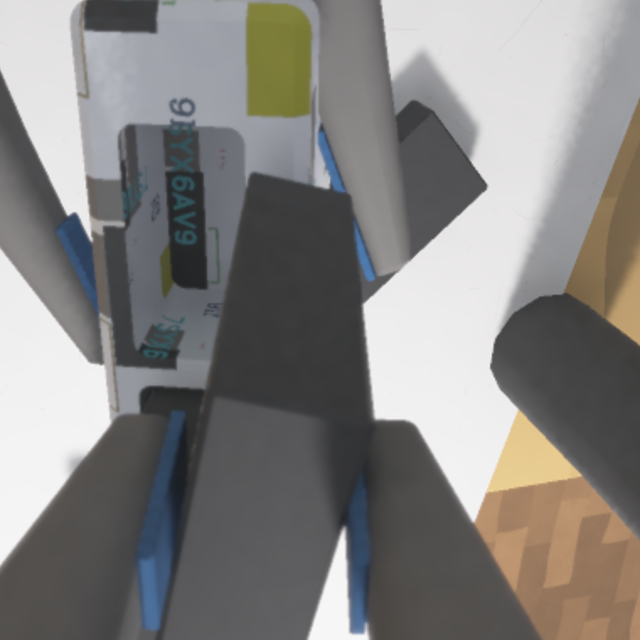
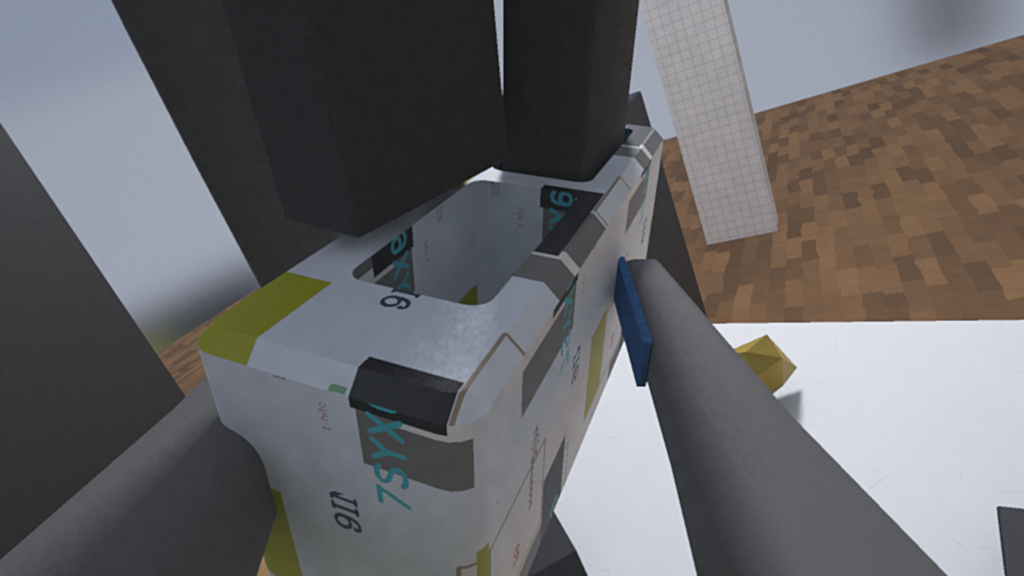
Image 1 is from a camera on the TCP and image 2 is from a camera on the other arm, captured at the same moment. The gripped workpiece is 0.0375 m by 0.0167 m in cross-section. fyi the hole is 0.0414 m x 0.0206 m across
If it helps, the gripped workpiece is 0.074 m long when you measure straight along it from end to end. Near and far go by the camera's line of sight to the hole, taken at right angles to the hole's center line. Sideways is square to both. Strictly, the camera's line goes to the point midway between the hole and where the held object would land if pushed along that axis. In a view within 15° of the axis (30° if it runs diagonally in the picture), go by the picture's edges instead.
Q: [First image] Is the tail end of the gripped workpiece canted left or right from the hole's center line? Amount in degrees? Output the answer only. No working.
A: right, 4.4°

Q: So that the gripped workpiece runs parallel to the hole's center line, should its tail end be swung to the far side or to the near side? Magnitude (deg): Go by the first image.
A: far side, 3.4°

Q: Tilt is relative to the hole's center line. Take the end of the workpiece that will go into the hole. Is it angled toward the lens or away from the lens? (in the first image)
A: Away from the lens

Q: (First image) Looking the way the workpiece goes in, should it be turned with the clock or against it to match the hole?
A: Against it

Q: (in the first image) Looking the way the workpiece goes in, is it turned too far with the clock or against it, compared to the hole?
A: With it

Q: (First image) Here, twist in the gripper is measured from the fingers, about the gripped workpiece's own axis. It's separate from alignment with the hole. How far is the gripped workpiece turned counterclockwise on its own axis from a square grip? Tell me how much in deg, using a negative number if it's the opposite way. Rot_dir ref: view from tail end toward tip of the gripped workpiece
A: -12.1
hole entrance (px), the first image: (186, 250)
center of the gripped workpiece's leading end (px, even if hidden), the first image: (276, 289)
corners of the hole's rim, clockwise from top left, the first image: (116, 122), (244, 127), (247, 363), (135, 356)
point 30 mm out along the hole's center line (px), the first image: (143, 327)
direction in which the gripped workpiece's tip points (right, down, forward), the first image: [0.03, -0.52, 0.85]
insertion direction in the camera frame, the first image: [0.12, -0.54, 0.83]
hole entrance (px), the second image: (479, 229)
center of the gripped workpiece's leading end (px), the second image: (406, 188)
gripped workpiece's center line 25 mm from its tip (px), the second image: (377, 27)
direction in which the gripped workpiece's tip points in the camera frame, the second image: [0.08, 0.87, 0.49]
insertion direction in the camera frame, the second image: [-0.01, 0.86, 0.51]
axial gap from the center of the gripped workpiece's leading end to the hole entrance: 3 mm
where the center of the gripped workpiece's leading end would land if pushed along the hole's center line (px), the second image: (407, 202)
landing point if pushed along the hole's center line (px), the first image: (278, 283)

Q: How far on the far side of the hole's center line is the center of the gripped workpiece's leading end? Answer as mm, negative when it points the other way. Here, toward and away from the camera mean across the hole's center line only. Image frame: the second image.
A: 12

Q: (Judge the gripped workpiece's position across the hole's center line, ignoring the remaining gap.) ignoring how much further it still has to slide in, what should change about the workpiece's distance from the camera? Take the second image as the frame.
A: make it closer
